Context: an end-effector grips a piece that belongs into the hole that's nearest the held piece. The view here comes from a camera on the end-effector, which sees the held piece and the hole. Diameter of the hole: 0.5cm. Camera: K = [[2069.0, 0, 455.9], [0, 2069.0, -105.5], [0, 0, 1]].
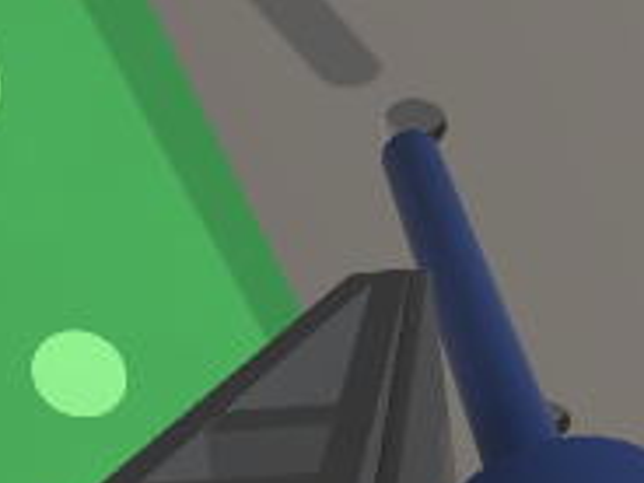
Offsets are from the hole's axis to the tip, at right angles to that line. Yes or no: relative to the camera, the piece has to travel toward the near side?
No
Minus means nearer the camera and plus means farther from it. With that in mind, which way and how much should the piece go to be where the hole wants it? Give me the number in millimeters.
+2 mm
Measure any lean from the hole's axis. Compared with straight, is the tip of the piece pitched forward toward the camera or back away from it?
The tip is pitched back away from the camera.
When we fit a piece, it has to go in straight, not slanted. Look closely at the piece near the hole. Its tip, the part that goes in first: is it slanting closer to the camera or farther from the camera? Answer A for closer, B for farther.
B
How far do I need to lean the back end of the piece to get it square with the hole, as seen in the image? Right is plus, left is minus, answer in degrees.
-9°
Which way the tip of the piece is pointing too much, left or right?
It points too much to the left.
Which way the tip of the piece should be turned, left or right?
It should be turned to the right.
